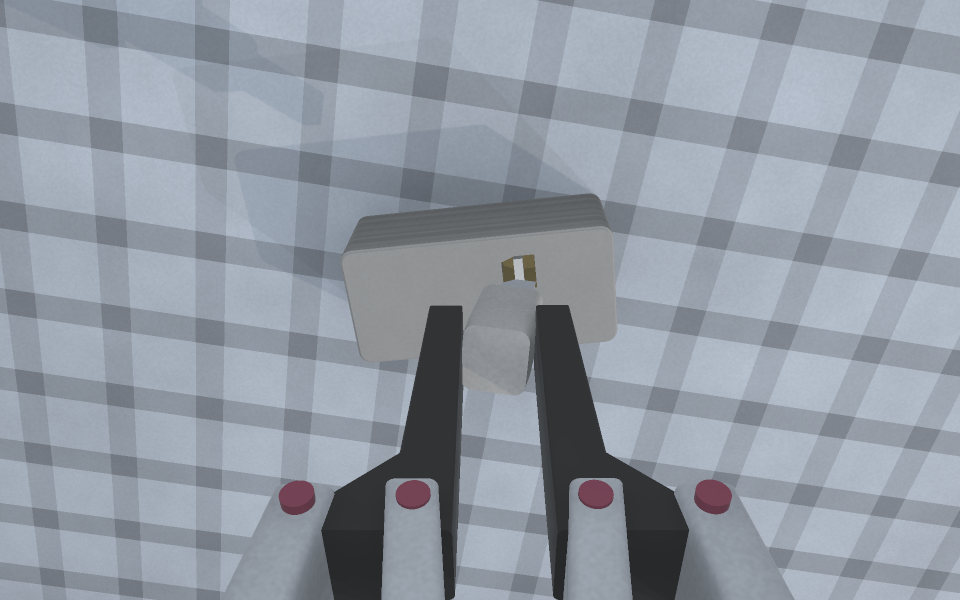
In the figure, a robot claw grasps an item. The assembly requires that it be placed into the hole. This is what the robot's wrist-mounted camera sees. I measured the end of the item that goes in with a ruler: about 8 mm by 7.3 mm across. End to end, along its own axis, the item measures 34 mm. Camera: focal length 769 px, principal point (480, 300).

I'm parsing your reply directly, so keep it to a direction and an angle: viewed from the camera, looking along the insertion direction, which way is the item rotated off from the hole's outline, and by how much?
clockwise 10°
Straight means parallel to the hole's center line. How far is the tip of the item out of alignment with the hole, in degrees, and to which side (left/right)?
8 degrees, right
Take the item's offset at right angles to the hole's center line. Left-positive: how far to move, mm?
-1 mm
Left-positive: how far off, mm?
1 mm
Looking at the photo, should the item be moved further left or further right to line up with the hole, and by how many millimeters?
Further right, 1 mm
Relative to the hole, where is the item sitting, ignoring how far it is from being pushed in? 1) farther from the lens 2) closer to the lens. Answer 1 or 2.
2
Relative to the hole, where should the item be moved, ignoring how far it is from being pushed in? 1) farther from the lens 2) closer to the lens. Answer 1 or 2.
1
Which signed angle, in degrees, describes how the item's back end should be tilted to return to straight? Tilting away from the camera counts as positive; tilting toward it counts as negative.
+6°
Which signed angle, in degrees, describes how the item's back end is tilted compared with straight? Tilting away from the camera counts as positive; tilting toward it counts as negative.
-6°
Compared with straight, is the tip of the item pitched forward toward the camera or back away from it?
The tip is pitched back away from the camera.
